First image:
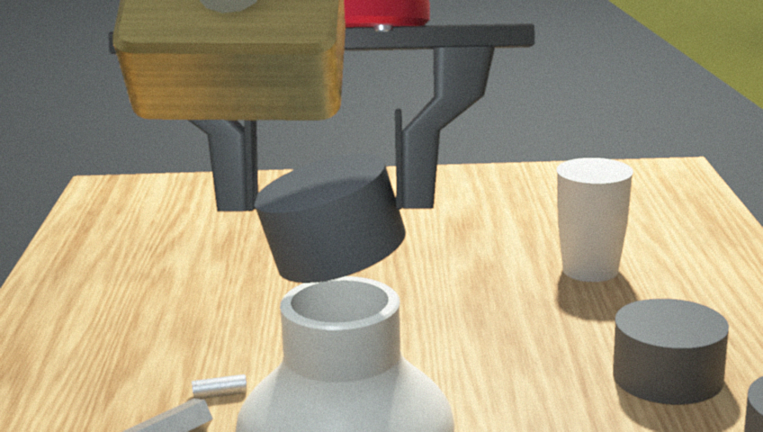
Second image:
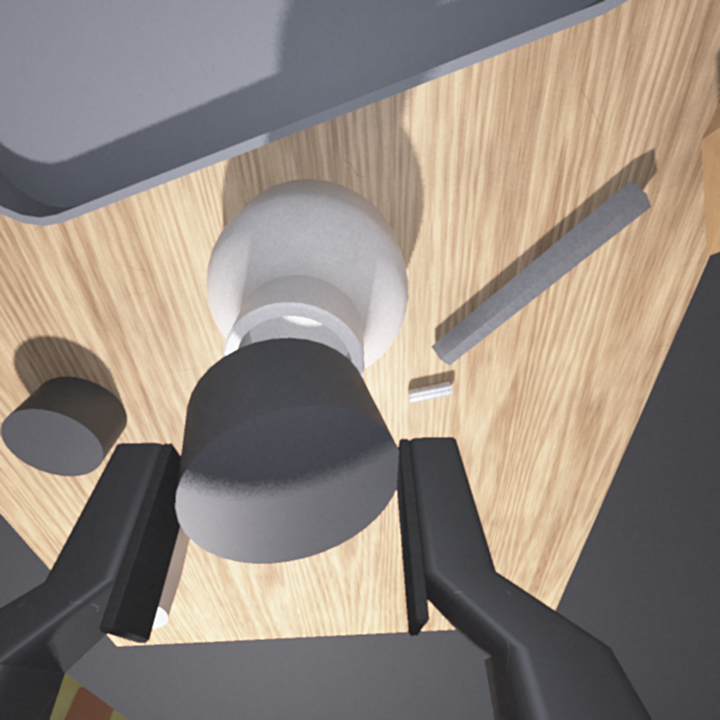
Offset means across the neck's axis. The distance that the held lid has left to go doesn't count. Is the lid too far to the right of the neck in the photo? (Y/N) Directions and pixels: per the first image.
Y
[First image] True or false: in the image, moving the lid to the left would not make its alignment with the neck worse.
True
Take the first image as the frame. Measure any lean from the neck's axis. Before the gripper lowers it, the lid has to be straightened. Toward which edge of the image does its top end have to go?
Right
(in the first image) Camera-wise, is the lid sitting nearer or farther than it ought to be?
farther
